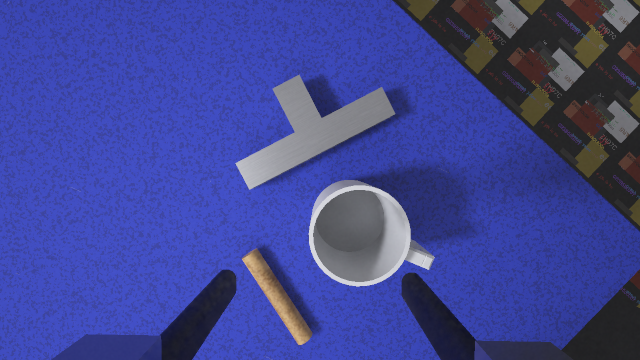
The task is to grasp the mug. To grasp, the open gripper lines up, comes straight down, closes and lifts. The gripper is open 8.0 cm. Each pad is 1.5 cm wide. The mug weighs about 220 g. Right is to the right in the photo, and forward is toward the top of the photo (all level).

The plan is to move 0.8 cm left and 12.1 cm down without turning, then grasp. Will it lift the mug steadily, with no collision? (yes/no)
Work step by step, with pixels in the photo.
Open fingertips: (265, 230) and (356, 231)
Their height above the table: 6.1 cm
Way in: clear.
The fingers overlap it by 2.8 cm from their tips.
Width at the pads: 0.3 cm
Once gripped, the pads press on it head-on.
Weight: about 220 g
Center of mass: (358, 226), 4.4 cm horizontally from the middle of where it's gripped
The pads can hold that.
Answer: yes

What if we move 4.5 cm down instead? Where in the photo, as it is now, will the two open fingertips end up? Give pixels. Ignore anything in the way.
(256, 256) and (382, 258)

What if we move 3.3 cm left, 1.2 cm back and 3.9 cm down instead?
(201, 278) and (330, 280)
